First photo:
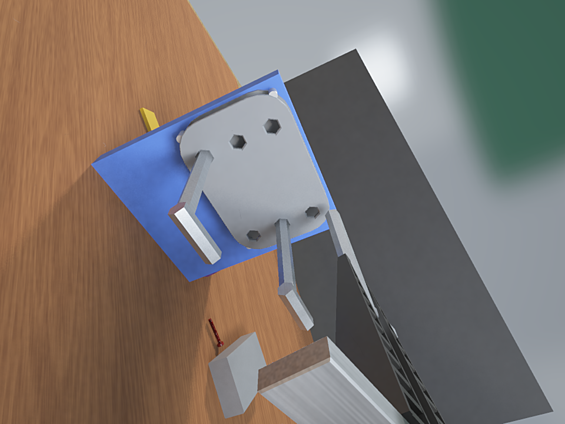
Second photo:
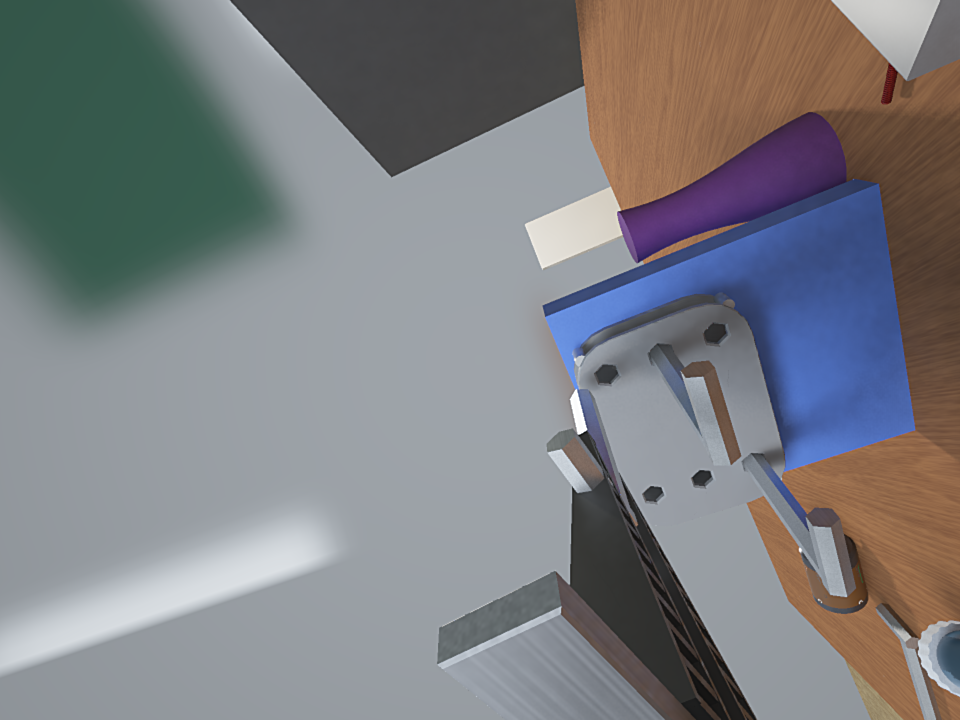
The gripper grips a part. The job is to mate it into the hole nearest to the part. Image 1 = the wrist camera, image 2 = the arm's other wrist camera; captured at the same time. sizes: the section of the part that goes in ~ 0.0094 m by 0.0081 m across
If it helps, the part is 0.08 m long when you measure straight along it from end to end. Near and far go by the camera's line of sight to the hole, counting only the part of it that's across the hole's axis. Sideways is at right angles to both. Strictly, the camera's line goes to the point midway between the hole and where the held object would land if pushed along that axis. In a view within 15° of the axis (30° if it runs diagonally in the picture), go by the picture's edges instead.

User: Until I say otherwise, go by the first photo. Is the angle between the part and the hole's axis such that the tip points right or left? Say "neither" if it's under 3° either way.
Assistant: neither
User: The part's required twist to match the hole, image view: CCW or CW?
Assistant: CW
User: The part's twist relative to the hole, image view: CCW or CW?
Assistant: CCW
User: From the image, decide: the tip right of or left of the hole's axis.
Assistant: Right
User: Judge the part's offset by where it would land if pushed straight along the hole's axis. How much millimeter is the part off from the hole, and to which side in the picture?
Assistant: 12.3 mm to the right
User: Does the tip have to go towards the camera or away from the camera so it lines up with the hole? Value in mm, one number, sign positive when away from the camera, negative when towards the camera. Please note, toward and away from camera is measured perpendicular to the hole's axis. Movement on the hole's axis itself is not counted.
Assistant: 1.8
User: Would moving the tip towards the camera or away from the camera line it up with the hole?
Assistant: Away
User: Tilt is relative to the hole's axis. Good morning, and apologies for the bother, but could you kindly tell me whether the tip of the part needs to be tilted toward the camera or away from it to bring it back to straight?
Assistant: Away
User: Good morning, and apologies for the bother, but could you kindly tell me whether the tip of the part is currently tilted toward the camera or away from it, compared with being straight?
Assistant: Toward
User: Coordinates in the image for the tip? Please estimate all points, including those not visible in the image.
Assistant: (331, 214)
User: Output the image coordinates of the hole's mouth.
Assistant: (312, 212)
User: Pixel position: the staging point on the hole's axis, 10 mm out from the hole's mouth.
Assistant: (314, 221)
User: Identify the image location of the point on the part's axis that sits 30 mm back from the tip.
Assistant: (342, 245)
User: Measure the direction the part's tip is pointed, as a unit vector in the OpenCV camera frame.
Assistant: [-0.09, -0.60, 0.80]
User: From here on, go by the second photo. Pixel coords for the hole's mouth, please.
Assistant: (607, 375)
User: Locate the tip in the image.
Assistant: (582, 398)
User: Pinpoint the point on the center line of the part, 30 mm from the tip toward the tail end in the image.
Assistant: (592, 433)
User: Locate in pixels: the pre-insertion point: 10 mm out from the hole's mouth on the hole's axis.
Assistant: (612, 386)
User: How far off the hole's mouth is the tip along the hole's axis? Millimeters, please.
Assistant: 10.1 mm
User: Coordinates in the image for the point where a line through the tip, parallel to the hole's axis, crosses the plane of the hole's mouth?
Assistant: (578, 386)
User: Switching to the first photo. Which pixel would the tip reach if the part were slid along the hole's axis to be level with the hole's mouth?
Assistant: (329, 205)
